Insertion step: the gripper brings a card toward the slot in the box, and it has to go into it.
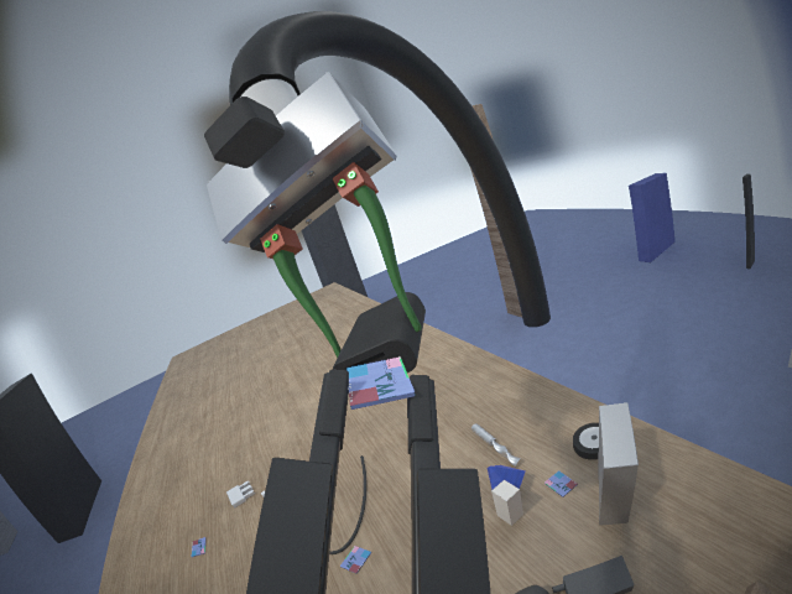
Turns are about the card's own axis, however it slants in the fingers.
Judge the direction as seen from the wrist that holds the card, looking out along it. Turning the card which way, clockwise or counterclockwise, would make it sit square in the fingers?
clockwise

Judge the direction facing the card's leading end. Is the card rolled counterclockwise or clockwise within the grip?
clockwise

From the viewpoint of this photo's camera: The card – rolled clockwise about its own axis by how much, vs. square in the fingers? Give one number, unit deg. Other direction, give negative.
-14

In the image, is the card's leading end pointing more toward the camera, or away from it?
away
